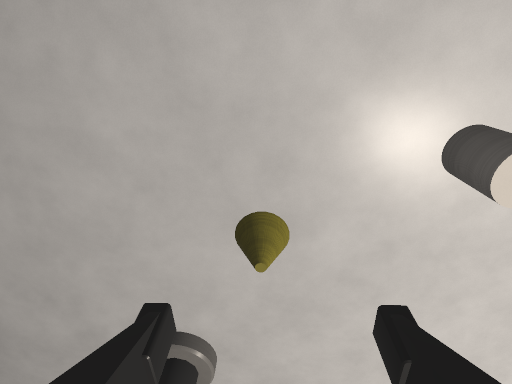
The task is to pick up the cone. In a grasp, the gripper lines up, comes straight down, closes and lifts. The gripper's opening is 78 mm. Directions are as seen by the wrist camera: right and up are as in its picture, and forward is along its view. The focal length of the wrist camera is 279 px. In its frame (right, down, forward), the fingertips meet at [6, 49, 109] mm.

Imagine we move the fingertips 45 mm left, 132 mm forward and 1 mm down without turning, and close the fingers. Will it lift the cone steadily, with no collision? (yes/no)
no
